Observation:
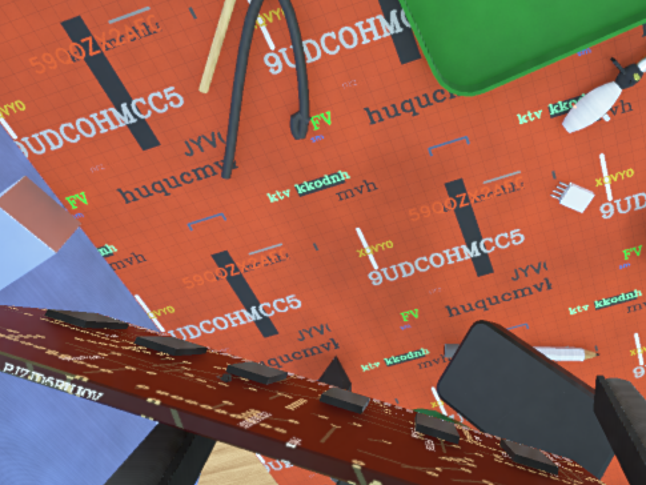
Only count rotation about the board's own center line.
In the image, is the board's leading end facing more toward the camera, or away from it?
away

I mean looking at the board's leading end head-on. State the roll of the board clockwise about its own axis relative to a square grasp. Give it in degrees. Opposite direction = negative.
-16

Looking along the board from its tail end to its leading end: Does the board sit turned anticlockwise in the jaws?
no
